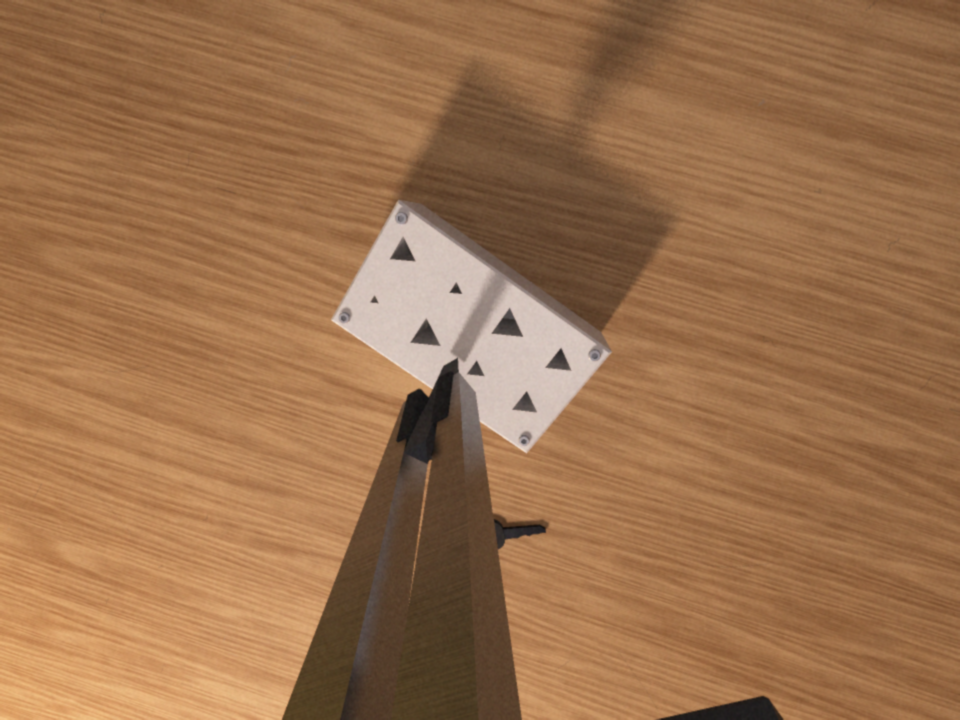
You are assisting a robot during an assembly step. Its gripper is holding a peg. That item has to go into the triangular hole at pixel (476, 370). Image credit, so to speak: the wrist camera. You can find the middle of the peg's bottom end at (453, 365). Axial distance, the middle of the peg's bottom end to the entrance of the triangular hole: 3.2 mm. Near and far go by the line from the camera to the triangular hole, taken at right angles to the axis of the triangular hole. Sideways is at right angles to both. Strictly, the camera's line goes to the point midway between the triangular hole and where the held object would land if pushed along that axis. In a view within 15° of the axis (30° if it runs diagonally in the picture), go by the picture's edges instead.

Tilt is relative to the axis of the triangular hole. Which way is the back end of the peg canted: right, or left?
It's canted right.
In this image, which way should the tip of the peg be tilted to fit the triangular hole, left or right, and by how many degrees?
Right, 4 degrees
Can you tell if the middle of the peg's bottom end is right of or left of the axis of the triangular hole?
left
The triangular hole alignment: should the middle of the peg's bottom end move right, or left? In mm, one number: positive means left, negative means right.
-10.0
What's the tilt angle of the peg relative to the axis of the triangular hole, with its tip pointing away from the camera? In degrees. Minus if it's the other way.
0
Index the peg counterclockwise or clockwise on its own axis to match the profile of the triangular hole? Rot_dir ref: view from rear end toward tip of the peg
counterclockwise
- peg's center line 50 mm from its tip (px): (433, 416)
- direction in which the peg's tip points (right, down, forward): [0.07, -0.33, 0.94]
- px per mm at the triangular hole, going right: 2.2
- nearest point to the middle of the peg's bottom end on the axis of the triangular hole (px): (474, 372)
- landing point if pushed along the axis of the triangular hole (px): (454, 363)
